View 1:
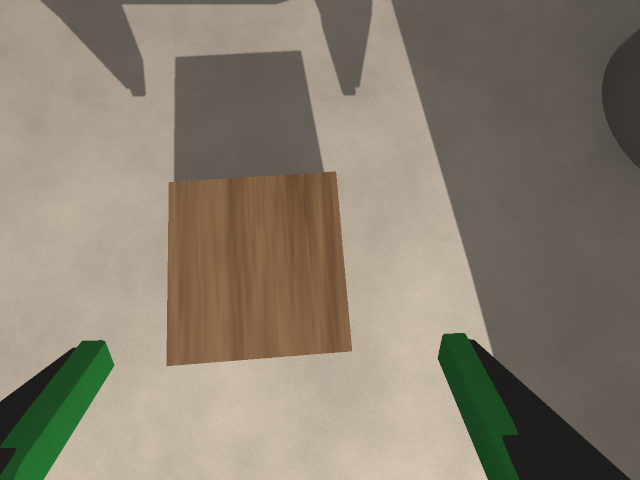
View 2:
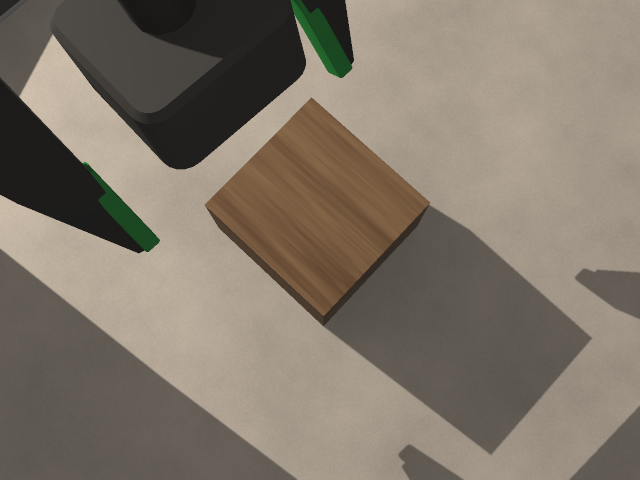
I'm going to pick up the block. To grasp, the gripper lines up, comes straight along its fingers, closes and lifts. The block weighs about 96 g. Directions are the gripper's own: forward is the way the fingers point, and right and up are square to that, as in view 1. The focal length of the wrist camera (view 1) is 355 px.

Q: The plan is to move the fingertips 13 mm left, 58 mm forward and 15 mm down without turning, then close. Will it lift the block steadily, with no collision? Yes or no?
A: Yes
